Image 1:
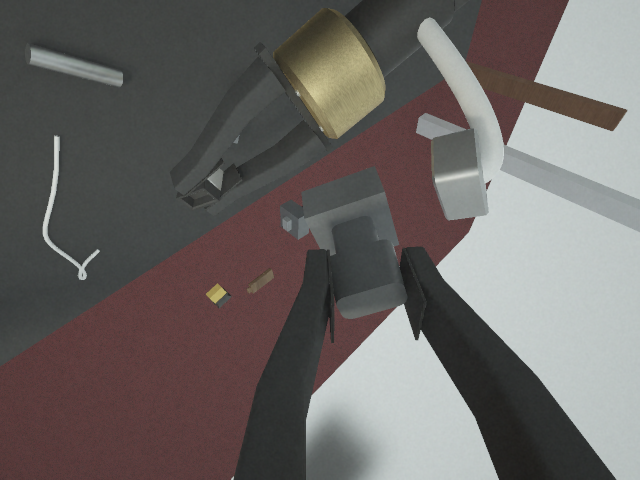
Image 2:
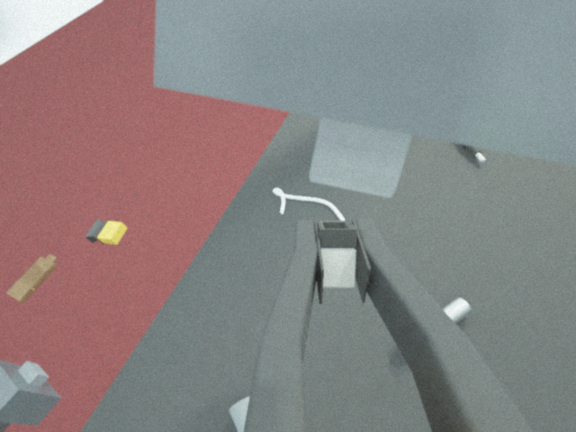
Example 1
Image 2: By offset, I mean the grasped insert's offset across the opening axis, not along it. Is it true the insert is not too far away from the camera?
Yes
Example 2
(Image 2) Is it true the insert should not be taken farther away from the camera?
No
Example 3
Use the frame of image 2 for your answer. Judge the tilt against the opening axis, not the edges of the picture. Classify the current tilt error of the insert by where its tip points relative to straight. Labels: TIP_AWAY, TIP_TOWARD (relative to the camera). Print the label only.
TIP_AWAY
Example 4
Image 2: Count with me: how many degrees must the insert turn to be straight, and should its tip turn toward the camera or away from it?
8.5 degrees, toward the camera.
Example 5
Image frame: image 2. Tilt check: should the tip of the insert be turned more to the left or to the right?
right
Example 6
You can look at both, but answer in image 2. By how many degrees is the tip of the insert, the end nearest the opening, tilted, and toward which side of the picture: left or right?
11.9° to the left
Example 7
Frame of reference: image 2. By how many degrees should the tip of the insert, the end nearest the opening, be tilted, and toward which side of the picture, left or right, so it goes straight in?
11.9° to the right
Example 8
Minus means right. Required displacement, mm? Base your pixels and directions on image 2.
2.8 mm
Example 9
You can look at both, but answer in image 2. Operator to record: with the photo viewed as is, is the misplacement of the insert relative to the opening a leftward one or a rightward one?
Rightward
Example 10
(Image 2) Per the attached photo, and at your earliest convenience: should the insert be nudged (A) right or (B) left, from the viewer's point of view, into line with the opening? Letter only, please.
B
